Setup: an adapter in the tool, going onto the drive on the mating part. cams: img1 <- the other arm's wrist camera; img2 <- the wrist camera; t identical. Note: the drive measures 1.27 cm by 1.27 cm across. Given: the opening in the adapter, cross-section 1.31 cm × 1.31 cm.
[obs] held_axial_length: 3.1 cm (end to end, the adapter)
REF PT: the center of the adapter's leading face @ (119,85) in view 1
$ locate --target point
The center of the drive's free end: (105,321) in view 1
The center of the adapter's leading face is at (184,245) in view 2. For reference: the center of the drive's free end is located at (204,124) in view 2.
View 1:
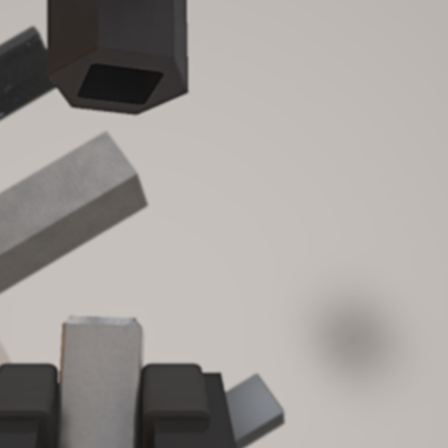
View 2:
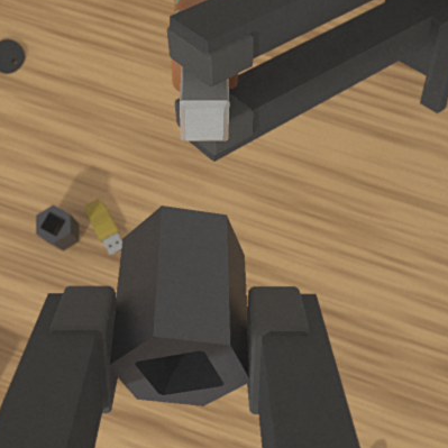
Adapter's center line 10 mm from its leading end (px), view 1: (119,33)
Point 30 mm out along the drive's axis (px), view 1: (113,148)
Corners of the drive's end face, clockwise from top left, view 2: (183,107), (225,107), (224,141), (184,141)
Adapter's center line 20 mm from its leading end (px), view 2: (182,324)
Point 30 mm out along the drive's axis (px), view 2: (203,203)
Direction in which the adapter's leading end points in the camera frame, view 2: [0.02, -0.76, 0.65]
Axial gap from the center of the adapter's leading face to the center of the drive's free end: 43.5 mm
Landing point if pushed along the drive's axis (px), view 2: (188,124)
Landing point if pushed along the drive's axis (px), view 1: (108,325)
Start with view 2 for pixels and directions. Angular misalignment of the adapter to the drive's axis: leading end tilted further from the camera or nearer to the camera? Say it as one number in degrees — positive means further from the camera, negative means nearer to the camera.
-3
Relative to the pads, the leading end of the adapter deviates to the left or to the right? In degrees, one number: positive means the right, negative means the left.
0
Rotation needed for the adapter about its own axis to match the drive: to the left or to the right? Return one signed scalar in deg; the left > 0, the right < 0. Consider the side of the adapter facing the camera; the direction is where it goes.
-18
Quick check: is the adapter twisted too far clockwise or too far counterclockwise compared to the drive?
counterclockwise
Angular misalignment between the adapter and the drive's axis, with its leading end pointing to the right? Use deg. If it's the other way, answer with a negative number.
0
